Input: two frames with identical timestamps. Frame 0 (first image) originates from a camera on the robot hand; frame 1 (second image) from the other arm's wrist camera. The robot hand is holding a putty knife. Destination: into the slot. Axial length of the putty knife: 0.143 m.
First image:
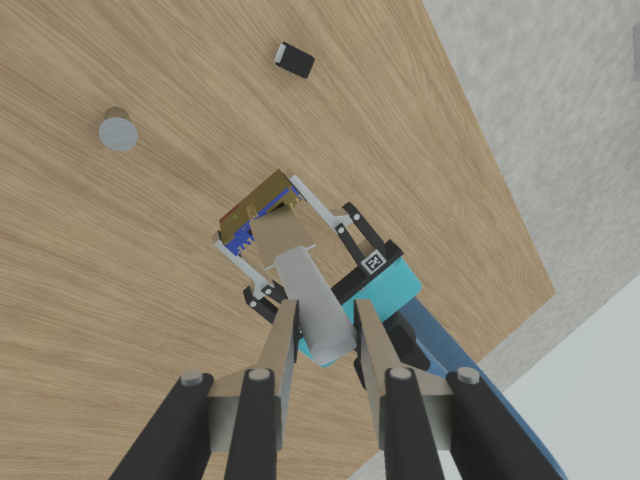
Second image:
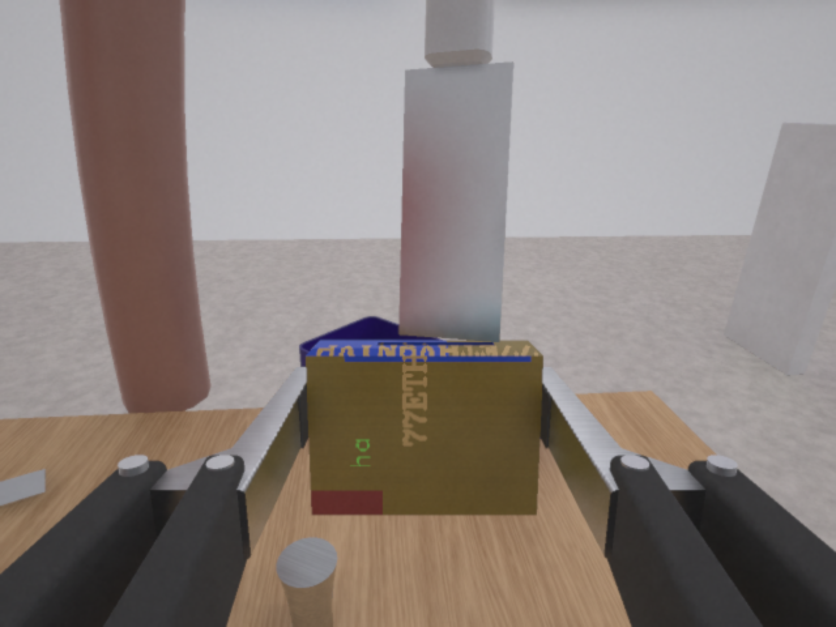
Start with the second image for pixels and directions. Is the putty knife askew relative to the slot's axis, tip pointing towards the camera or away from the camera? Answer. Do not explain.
Towards
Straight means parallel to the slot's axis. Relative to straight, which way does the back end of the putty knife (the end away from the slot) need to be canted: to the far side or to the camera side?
Camera side
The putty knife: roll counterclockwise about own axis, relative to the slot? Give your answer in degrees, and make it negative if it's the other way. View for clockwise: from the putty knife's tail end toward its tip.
-17
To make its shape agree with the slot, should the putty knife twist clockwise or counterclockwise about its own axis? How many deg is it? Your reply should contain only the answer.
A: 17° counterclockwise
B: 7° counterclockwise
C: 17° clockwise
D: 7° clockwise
A
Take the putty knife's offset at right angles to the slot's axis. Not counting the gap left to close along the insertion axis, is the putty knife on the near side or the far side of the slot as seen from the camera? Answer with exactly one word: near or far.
far
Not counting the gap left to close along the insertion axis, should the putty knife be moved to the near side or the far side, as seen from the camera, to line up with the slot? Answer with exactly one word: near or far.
near
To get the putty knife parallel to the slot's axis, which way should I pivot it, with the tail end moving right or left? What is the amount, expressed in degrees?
2° left
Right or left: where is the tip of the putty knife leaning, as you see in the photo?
left
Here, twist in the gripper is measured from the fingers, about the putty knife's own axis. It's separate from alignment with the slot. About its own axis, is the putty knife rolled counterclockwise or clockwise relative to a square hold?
Counterclockwise
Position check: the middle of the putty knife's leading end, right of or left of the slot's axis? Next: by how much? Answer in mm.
3 mm right
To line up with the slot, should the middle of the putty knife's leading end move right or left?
Left
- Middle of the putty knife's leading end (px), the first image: [268, 213]
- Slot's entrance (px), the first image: [266, 218]
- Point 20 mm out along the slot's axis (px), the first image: [271, 230]
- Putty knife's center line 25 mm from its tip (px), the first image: [274, 226]
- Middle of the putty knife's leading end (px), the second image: [448, 338]
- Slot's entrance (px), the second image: [435, 343]
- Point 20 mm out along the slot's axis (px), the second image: [436, 268]
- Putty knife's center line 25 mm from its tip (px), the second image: [451, 244]
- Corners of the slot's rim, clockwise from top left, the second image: [378, 341], [492, 341], [495, 345], [376, 345]
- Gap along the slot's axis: 1 mm
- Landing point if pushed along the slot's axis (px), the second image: [448, 341]
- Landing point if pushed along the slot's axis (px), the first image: [268, 213]
